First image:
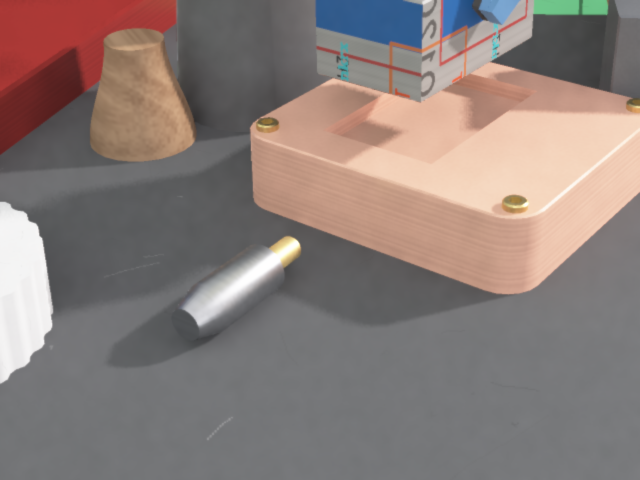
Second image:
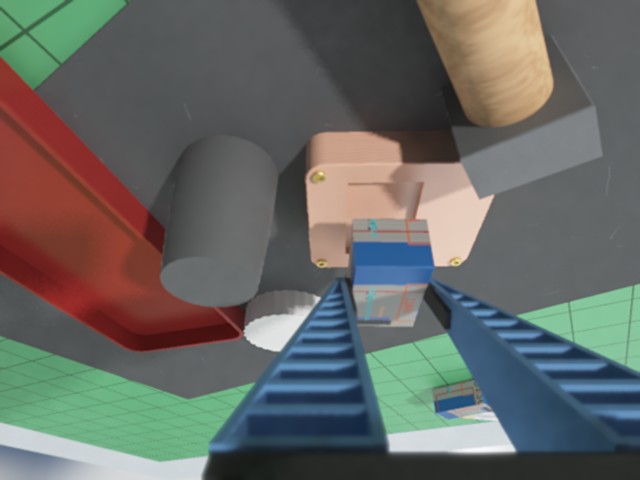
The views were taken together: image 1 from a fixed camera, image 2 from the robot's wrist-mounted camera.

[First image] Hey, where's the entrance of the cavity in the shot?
[433, 110]
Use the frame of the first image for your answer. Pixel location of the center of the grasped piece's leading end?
[427, 56]
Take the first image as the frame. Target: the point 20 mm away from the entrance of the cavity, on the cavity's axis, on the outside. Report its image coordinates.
[436, 34]
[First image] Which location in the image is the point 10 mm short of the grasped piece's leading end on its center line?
[428, 16]
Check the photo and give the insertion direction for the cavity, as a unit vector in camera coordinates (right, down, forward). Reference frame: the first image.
[0.02, 0.86, 0.51]
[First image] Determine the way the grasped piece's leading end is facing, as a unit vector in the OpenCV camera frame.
[0.03, 0.86, 0.50]
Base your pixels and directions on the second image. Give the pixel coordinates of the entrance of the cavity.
[380, 221]
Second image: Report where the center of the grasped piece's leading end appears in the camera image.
[382, 253]
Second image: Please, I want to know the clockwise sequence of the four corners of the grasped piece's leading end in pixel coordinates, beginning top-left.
[353, 218], [425, 219], [406, 282], [347, 281]
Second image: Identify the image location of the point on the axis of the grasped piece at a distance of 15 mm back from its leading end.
[385, 282]
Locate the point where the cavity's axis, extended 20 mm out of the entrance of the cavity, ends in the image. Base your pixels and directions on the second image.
[384, 258]
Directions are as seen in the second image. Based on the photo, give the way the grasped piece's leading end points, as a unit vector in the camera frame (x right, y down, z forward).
[0.01, -0.80, 0.60]
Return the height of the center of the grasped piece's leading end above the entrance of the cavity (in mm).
15
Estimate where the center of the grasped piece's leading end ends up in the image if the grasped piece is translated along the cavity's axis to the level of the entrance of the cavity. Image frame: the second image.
[379, 226]
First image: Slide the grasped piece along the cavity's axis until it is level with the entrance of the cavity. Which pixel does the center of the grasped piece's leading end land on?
[425, 114]
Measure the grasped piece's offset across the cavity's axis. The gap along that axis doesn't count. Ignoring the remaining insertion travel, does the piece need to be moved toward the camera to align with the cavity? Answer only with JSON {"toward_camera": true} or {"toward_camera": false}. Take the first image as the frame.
{"toward_camera": false}
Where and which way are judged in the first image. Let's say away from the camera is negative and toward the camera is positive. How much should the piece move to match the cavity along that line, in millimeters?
-3 mm
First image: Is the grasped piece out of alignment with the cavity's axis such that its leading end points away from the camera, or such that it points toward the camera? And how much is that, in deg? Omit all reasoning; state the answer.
0°
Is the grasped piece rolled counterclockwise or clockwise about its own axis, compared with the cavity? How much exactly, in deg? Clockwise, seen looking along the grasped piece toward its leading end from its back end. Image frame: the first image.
1° clockwise
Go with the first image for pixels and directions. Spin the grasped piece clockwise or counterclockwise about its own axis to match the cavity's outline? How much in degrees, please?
1° counterclockwise
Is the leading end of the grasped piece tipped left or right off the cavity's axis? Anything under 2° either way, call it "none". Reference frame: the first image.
none
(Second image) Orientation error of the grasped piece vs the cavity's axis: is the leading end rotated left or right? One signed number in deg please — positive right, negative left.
1
